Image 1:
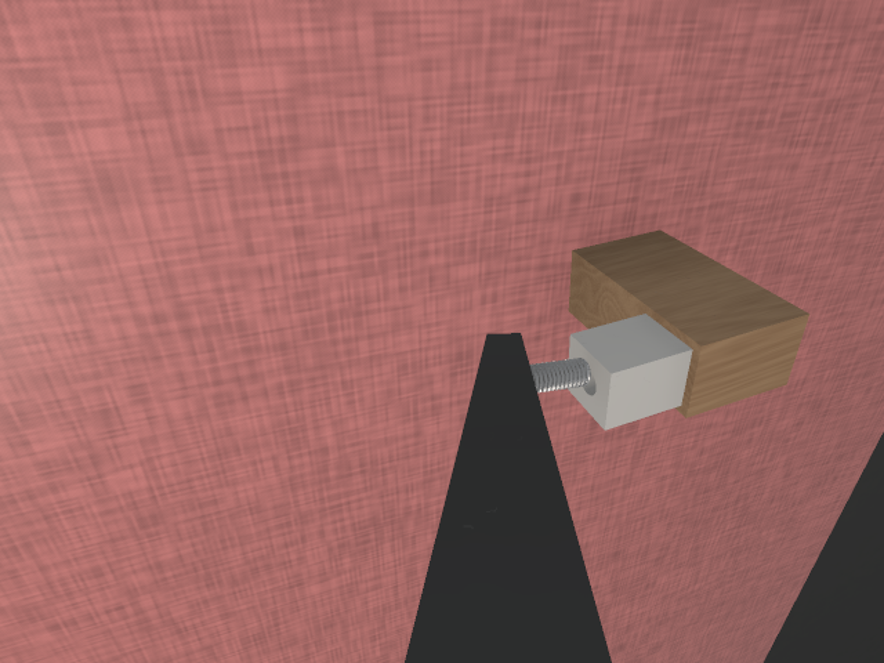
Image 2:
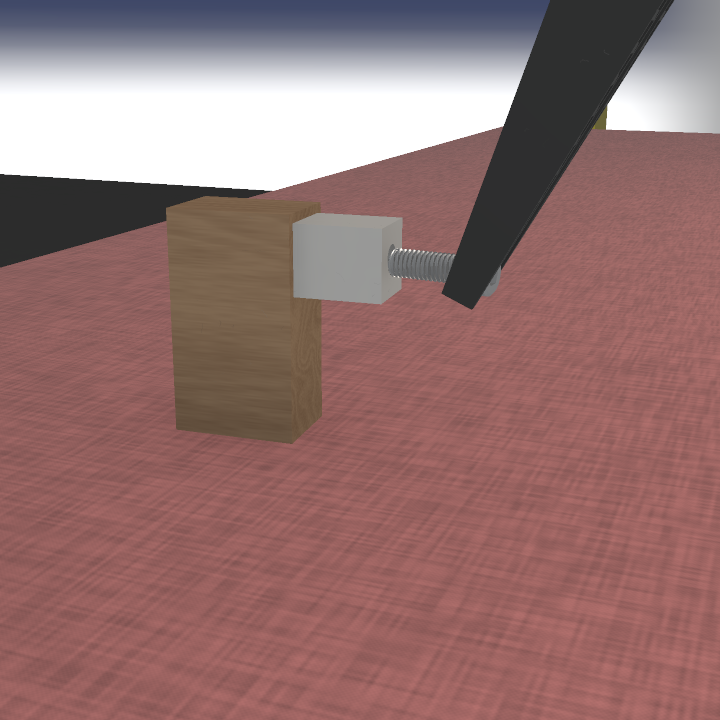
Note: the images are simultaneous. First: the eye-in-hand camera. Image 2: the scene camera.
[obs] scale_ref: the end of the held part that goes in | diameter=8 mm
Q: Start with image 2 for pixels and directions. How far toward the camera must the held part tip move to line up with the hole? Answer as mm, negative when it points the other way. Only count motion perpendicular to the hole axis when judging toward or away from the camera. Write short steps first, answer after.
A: Image 2: tip at (394, 262), hole at (391, 259)
Image 1: tip at (583, 372), hole at (587, 381)
Let g be the gap along the axis, d the offset away from image 2's camera, and s the offset downward in image 2
s ≈ 0.7 mm
In image 2 it looks 0.7 mm out along the axis: 0.96 g + 0.27 d = 0.7
In image 1 it looks -2.7 mm across the axis (down is positive): 0.57 d - 0.82 s = -2.7
Solving: g = 1.8 mm, d = -3.7 mm
Answer: -3.7
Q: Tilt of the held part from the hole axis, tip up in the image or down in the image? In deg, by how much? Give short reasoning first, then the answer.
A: Tip at (394, 262)
10 mm back along its center line: (428, 265)
If it were straight, that would be at (430, 264)
The difference has a component of 1.2 px down in the image
At about 3.79 px/mm, that's 1.2 / 3.79 = 0.3 mm
Its tail end leans asin(0.3 / 10) = 2° that way, so its tip points up in the image
Answer: up, 2°
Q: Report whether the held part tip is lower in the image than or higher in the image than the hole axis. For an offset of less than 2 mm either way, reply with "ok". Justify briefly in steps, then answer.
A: Tip at (394, 262), hole at (391, 259)
Gap along the axis ≈ 1.8 mm
Pushed straight in, it lands at (387, 261)
Its miss has a component of 2.7 px down in the image
Scale that way ≈ 3.72 px/mm
Offset = 2.7 / 3.72 = 0.7 mm
Answer: ok
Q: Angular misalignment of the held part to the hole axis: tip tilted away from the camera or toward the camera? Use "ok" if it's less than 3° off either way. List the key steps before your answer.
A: If it were straight, the held part would be seen about 74° from end-on
It's seen about 64° from end-on
Its tail end leans 74 - 64 = 10° toward the camera, so its tip points away from the camera
Answer: away
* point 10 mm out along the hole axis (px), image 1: (555, 390)
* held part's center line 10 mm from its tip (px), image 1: (551, 376)
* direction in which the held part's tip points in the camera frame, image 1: [0.93, -0.09, 0.36]
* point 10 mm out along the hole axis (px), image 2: (427, 261)
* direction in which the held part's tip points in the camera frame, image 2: [-0.88, -0.14, 0.45]
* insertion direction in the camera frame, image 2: [-0.95, -0.09, 0.29]
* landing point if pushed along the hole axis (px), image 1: (588, 370)
